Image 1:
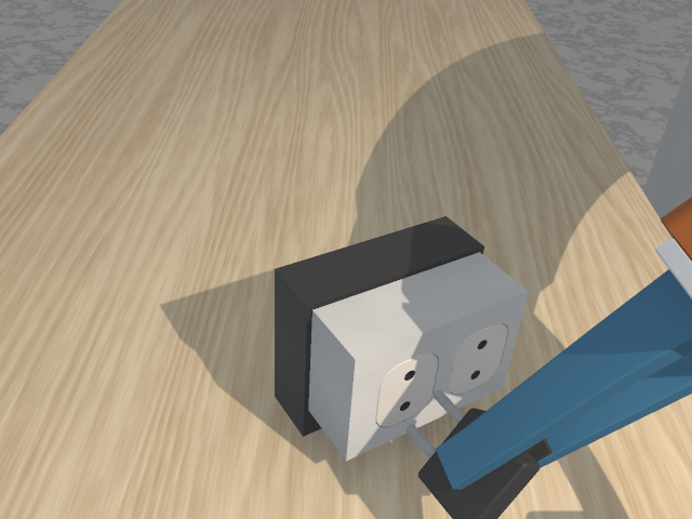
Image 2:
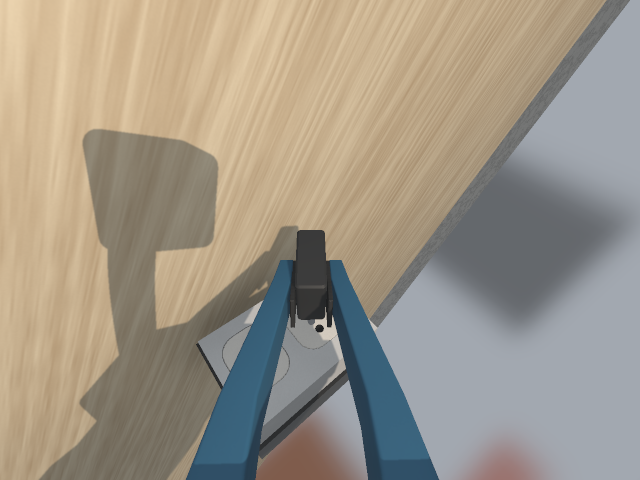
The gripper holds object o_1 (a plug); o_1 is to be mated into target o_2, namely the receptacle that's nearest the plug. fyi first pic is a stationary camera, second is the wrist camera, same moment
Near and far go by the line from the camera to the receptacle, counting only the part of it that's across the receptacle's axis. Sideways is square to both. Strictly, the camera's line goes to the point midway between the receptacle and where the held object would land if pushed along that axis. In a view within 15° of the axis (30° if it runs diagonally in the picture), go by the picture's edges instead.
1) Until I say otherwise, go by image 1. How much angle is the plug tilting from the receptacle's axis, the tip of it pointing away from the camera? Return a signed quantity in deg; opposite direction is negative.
-2
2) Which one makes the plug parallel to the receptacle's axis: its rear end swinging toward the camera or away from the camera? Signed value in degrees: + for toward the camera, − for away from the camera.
2
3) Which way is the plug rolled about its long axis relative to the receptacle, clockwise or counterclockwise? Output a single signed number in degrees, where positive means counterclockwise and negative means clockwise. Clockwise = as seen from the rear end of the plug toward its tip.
-38
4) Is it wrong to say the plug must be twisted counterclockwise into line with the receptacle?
No
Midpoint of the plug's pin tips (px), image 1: (423, 410)
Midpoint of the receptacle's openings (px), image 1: (407, 391)
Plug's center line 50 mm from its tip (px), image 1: (504, 501)
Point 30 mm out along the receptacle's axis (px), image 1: (450, 439)
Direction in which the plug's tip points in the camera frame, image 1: [-0.54, -0.55, 0.64]
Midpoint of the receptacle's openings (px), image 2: (310, 317)
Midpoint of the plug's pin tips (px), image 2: (311, 307)
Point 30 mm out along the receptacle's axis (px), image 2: (311, 292)
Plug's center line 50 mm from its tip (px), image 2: (310, 255)
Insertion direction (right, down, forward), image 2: [-0.05, 0.67, 0.74]
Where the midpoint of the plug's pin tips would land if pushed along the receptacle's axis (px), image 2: (310, 317)
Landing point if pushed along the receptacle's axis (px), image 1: (406, 391)
